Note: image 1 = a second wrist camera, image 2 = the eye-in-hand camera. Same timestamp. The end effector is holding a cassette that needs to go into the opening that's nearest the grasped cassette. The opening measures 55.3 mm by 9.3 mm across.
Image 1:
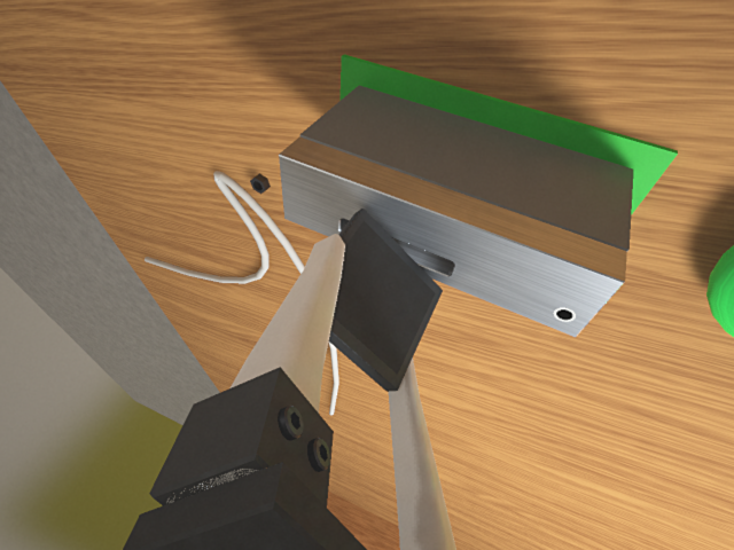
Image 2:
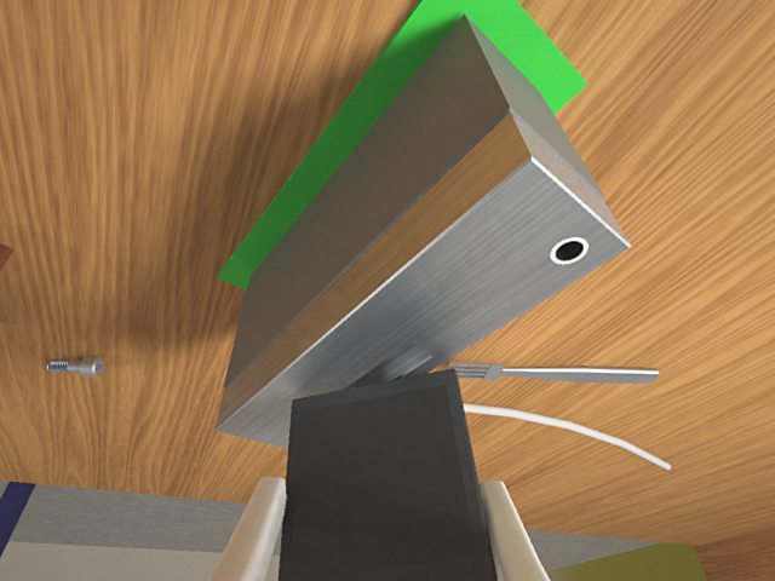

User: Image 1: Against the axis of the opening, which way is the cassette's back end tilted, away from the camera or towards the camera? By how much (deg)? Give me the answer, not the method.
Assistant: 2° away

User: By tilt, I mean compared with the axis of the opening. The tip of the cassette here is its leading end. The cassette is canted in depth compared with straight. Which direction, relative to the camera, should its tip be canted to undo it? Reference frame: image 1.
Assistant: Away from the camera

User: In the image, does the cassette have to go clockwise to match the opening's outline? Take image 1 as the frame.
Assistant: No.

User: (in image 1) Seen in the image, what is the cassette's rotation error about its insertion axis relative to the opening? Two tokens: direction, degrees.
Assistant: clockwise 36

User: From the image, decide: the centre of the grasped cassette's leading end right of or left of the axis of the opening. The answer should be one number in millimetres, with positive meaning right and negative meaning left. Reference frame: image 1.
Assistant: +3.7

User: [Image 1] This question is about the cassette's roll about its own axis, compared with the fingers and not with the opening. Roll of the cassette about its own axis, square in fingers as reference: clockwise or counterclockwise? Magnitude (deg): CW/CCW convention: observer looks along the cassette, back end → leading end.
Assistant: 16° counterclockwise
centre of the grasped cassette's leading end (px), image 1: x=400, y=253
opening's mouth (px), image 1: x=394, y=246
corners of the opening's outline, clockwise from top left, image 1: x=340, y=217, x=455, y=262, x=450, y=277, x=339, y=232
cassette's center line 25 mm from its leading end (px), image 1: x=376, y=293
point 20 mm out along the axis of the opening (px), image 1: x=375, y=276
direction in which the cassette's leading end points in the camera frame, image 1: [0.43, -0.69, 0.58]
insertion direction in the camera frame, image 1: [0.43, -0.66, 0.62]
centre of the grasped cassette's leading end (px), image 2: x=373, y=388
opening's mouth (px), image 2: x=365, y=387
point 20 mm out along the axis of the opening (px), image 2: x=366, y=448
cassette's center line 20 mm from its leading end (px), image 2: x=377, y=452
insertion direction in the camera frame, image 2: [-0.04, -0.75, 0.66]
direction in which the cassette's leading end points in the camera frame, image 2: [-0.07, -0.76, 0.64]
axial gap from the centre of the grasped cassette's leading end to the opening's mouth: 2.1 mm
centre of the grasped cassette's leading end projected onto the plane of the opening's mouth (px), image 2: x=373, y=383
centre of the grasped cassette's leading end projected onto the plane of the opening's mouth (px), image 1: x=401, y=250

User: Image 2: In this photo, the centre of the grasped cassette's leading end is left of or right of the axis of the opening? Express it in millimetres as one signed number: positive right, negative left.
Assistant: +2.5

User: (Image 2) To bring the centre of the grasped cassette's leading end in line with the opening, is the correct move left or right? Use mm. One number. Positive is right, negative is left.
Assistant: -2.5
